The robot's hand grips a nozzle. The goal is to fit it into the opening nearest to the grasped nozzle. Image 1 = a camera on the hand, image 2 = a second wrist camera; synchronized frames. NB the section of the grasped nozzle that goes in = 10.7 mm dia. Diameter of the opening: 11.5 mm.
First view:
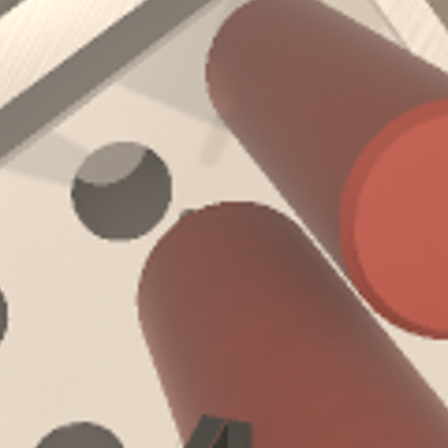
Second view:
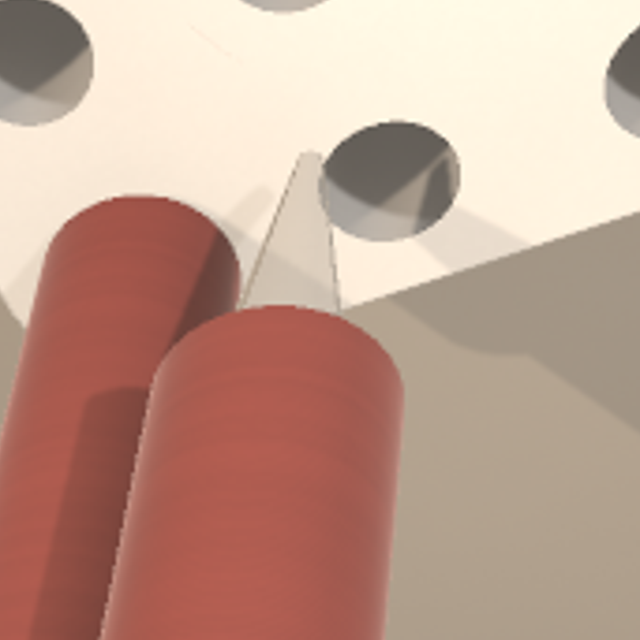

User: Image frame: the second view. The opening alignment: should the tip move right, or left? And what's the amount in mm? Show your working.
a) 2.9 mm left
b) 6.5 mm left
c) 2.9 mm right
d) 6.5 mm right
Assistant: Tip at (310, 162), opening at (388, 183)
Gap along the axis ≈ 3.0 mm
Pushed straight in, it lands at (313, 140)
Its miss has a component of 80.2 px left
Scale that way ≈ 12.36 px/mm
Offset = 80.2 / 12.36 = 6.5 mm
=> d
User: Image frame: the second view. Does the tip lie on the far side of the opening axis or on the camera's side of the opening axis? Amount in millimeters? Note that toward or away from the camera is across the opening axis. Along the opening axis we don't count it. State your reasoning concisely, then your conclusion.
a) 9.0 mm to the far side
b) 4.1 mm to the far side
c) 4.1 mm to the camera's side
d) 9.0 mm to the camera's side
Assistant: The second view: tip at (310, 162), opening at (388, 183)
The first view: tip at (188, 217), opening at (122, 191)
Let g be the gap along the axis, d the offset away from the second view's camera, and s the offset to the right in the second view
s ≈ -6.5 mm
In the second view it looks -1.8 mm out along the axis: 0.57 g + 0.82 d + 0.03 s = -1.8
In the first view it looks 5.7 mm out along the axis: 0.24 g - 0.96 d - 0.15 s = 5.7
Solving: g = 3.1 mm, d = -4.1 mm
=> c
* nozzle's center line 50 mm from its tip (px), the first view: (271, 365)
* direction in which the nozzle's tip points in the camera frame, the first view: [-0.25, -0.03, 0.97]
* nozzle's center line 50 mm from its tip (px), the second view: (244, 612)
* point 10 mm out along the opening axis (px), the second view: (382, 259)
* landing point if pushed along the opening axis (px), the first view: (185, 211)
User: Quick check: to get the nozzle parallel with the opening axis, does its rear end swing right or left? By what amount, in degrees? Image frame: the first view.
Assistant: left, 1°
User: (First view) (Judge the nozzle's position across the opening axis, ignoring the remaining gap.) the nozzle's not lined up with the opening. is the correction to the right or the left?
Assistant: to the left
